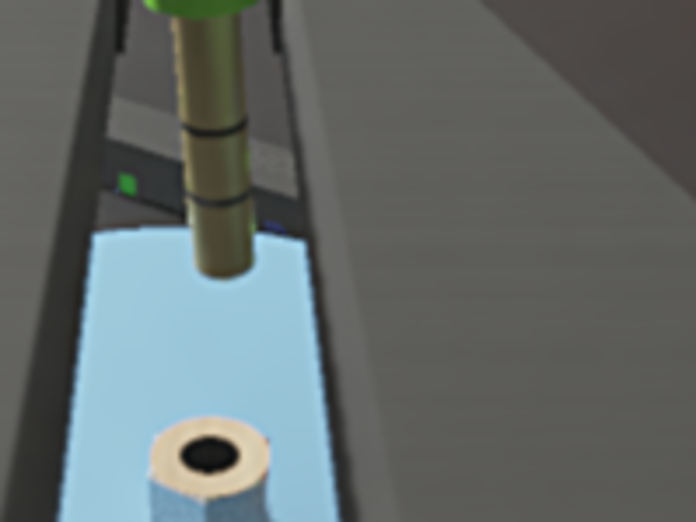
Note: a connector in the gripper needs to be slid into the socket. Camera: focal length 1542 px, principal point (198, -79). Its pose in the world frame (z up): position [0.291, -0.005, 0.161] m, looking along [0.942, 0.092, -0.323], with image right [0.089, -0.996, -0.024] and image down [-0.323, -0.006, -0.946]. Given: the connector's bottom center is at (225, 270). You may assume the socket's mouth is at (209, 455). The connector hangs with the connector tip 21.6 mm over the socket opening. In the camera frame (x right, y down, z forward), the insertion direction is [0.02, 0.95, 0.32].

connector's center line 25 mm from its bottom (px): (208, 42)
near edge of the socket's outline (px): (210, 476)
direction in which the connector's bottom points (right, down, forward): [0.07, 0.93, 0.35]
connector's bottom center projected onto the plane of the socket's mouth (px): (229, 452)
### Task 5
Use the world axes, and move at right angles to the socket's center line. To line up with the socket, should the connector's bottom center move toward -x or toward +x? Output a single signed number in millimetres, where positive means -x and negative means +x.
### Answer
1
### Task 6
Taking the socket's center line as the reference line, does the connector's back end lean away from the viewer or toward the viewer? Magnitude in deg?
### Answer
toward, 2°
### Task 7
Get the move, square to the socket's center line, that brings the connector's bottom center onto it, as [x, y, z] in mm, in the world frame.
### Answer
[-0.6, 2.0, 0.0]
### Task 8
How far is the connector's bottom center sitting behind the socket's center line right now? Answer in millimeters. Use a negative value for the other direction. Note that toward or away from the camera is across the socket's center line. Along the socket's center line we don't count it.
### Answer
0
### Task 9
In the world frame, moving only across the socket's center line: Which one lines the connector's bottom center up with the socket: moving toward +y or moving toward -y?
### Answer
+y
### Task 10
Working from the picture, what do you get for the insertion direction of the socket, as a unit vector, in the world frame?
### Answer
[0.00, 0.00, -1.00]
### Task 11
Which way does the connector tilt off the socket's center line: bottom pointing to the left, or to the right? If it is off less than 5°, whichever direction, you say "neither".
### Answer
neither
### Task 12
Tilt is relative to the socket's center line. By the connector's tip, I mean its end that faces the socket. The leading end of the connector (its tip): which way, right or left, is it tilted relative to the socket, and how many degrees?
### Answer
Right, 3°
